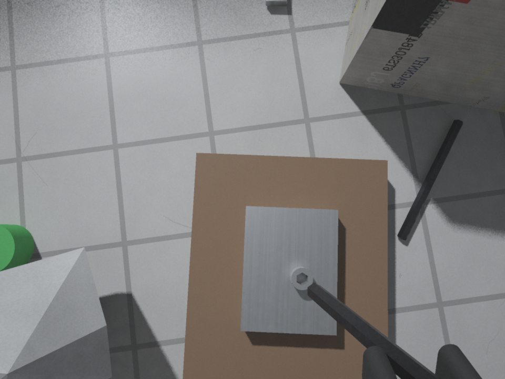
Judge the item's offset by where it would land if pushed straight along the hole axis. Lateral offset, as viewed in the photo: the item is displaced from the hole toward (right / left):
Left

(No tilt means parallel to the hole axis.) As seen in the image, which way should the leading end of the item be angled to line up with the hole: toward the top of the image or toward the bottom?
bottom

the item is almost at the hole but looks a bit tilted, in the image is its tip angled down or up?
its tip is angled up.

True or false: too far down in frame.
False

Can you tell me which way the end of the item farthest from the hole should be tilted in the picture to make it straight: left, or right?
Left

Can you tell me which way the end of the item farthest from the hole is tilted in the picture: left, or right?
Right
